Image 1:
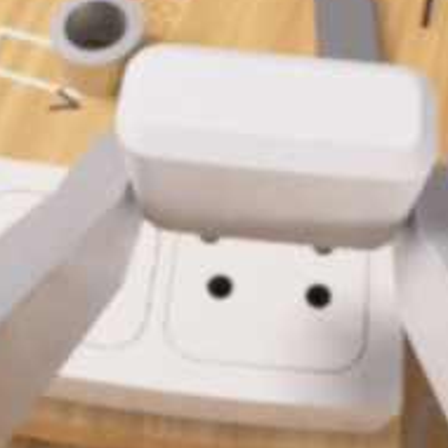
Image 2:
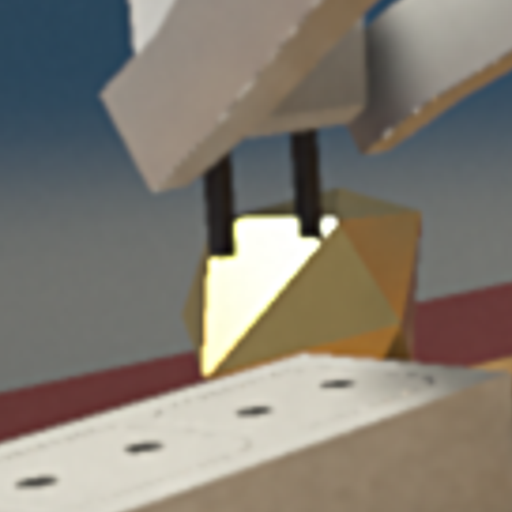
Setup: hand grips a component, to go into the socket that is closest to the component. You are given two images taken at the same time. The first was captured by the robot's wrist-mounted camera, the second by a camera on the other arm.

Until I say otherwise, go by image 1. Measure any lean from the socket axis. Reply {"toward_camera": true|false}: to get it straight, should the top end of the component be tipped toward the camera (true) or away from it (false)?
{"toward_camera": false}
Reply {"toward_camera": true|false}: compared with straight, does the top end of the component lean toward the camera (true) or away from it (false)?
{"toward_camera": true}
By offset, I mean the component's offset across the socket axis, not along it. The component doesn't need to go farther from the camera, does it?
No, it doesn't.
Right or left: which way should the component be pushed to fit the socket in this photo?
It should be pushed to the right.
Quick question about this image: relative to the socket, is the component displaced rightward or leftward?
It's displaced leftward.
